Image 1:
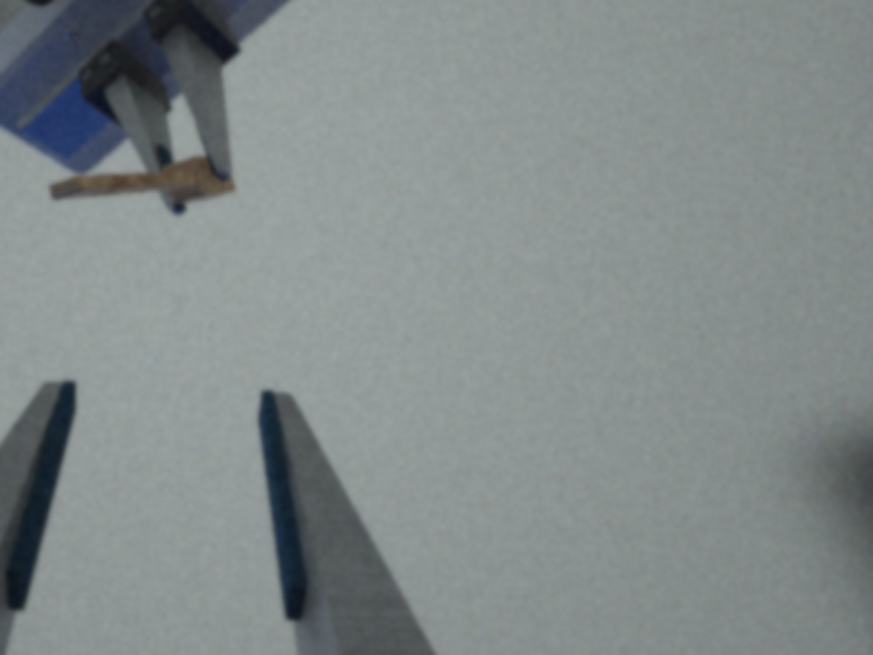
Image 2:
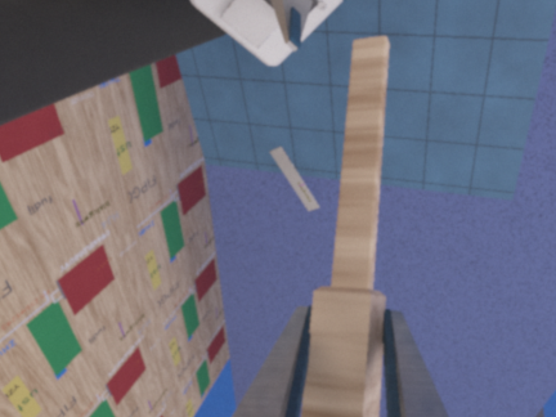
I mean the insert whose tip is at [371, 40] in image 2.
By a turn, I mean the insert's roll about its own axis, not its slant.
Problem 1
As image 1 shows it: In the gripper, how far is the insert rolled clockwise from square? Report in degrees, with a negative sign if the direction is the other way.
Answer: 19

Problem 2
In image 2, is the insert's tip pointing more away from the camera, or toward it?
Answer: away
